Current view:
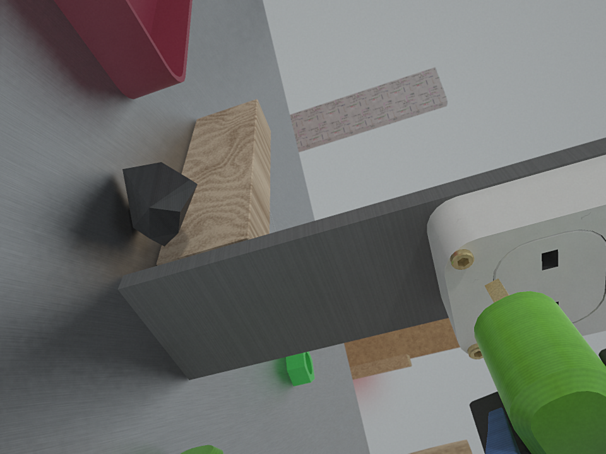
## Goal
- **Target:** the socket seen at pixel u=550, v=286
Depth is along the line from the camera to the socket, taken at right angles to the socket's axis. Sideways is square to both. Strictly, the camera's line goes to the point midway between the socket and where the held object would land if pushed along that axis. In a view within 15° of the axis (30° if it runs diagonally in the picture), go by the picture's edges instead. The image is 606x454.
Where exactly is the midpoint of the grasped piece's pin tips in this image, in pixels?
(515, 318)
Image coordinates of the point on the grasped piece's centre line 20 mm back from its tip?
(544, 367)
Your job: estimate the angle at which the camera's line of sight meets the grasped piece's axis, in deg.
38.4
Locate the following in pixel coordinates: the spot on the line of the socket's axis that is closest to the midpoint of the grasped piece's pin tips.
(573, 322)
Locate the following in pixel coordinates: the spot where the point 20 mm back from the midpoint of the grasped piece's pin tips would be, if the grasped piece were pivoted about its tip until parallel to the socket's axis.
(548, 381)
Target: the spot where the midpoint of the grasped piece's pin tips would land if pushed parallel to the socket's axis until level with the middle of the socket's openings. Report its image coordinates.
(496, 282)
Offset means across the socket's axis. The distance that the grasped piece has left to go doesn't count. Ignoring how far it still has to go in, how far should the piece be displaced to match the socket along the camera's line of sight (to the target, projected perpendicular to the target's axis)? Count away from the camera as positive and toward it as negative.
+11.3 mm
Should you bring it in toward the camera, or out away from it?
Out away from it
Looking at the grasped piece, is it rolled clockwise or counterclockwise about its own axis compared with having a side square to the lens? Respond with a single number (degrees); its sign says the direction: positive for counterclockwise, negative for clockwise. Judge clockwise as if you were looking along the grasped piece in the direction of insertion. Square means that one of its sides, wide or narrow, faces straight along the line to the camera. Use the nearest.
2.1
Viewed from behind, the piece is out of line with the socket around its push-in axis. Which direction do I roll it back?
Clockwise
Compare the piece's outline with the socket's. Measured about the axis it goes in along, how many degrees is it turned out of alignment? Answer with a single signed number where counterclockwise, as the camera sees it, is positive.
+18.0 degrees
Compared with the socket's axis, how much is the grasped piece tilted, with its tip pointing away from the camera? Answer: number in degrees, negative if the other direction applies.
14.3
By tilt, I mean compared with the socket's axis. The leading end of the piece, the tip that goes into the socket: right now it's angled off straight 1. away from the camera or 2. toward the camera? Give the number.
1
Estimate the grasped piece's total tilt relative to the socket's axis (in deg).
14.5
